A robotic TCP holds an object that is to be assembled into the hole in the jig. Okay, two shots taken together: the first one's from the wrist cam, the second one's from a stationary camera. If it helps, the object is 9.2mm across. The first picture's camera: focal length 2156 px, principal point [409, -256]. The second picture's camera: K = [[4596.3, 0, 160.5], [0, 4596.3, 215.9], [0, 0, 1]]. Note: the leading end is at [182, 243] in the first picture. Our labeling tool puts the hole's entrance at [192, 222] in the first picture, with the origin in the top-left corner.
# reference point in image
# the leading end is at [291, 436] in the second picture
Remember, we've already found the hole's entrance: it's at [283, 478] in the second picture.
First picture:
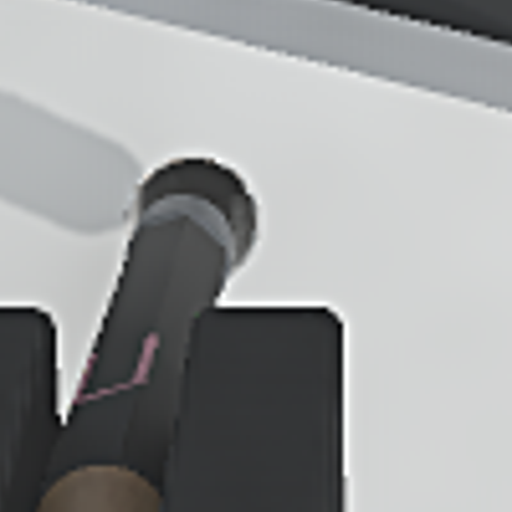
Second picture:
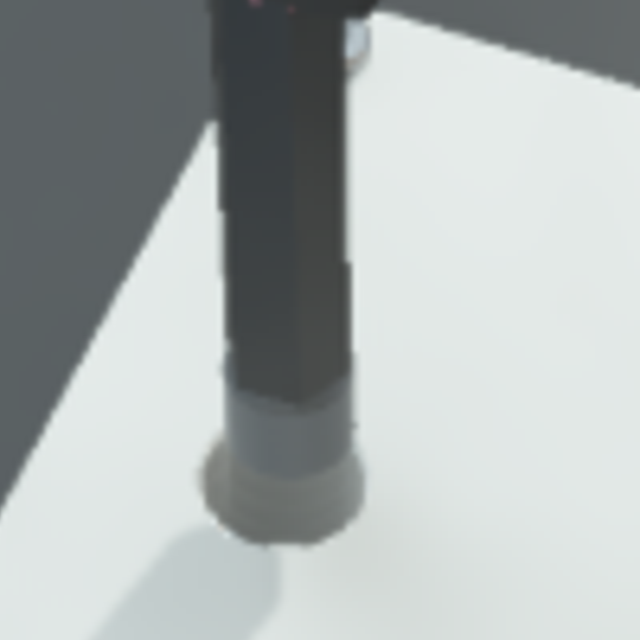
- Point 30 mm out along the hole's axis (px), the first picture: [159, 320]
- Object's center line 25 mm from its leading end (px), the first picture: [162, 315]
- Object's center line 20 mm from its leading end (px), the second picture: [284, 247]
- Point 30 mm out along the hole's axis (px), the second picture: [291, 205]
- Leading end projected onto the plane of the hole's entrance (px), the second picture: [289, 483]
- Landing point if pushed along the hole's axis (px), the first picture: [188, 227]

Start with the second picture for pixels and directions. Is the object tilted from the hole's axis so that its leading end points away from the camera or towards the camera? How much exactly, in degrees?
2° towards

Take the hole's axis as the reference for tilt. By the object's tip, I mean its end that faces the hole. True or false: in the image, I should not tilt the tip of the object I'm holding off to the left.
False

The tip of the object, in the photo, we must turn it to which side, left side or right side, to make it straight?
left

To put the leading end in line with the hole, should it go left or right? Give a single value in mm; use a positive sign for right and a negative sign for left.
-0.5

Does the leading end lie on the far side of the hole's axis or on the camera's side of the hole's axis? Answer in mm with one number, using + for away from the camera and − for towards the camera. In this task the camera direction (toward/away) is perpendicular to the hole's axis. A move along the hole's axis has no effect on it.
-0.5

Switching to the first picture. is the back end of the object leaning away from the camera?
no
